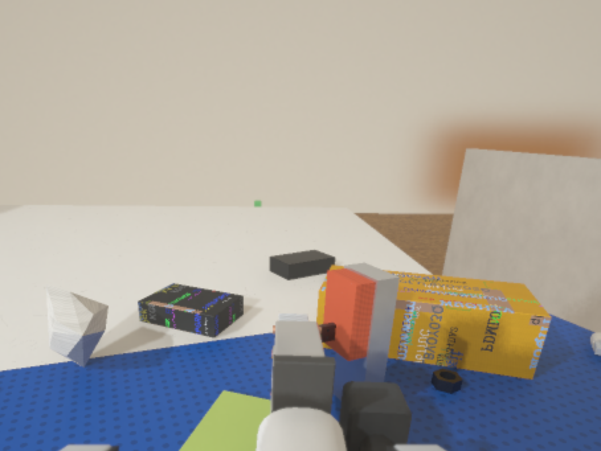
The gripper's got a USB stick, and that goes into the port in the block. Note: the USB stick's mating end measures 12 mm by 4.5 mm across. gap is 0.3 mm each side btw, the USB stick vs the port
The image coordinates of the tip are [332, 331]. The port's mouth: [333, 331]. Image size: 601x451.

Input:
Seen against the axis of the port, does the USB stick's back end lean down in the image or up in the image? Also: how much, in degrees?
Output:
0°
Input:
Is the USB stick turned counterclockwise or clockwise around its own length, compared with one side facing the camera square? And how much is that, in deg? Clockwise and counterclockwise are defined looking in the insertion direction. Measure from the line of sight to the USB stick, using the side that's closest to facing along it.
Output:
Hard to tell from this view: probably between 38° clockwise and 5° clockwise. A closer look or another angle would help.
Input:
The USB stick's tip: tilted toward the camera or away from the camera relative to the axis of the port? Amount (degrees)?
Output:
0°
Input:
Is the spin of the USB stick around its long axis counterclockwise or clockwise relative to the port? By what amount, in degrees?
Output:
Unclear from this view: somewhere between 19° clockwise and 13° counterclockwise. A closer look or another angle would help.
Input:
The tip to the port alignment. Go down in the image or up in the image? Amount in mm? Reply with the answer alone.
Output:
Down, 0.1 mm
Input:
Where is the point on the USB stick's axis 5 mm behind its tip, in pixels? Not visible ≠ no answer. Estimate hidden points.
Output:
[326, 332]
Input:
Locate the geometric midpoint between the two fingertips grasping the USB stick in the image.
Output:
[292, 337]
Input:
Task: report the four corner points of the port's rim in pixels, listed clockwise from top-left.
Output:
[331, 321], [336, 324], [334, 341], [330, 338]
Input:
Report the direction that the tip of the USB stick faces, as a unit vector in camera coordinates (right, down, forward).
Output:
[0.91, -0.15, 0.38]
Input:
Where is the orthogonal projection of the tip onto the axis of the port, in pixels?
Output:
[333, 331]
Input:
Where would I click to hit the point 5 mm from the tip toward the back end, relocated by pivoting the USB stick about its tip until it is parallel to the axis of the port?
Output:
[326, 332]
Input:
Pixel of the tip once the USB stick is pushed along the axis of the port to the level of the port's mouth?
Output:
[333, 331]
